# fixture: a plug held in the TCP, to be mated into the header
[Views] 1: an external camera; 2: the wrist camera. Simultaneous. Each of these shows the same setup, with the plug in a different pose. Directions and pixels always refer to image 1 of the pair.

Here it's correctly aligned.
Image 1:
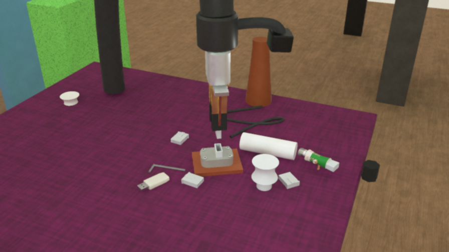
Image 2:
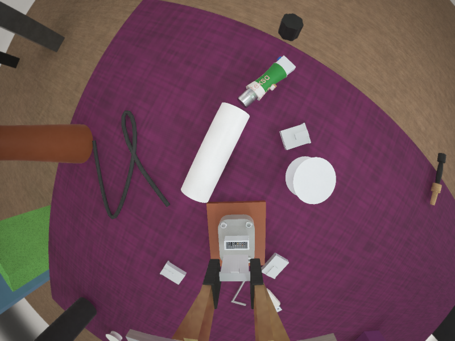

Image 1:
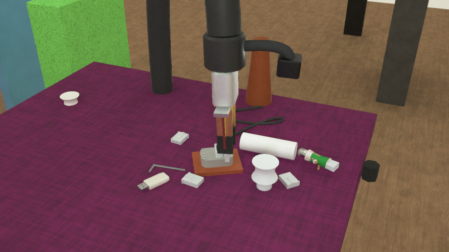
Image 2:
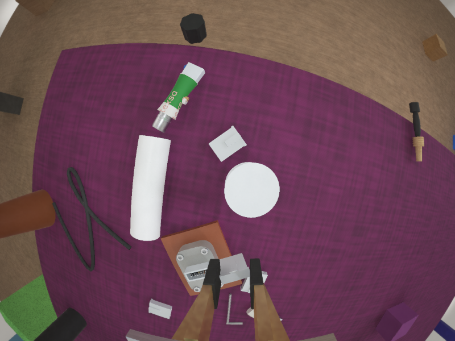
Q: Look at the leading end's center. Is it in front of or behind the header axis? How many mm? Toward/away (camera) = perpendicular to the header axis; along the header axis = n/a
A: In front, 31.0 mm
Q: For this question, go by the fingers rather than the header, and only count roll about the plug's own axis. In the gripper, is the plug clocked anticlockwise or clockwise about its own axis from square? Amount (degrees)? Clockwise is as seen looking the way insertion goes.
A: Anticlockwise, 14°
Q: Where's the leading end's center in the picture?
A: [226, 157]
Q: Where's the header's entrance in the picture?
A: [218, 147]
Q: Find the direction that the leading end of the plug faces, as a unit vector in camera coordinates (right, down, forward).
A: [-0.02, 0.81, 0.58]
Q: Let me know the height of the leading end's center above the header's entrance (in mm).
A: 2.6 mm
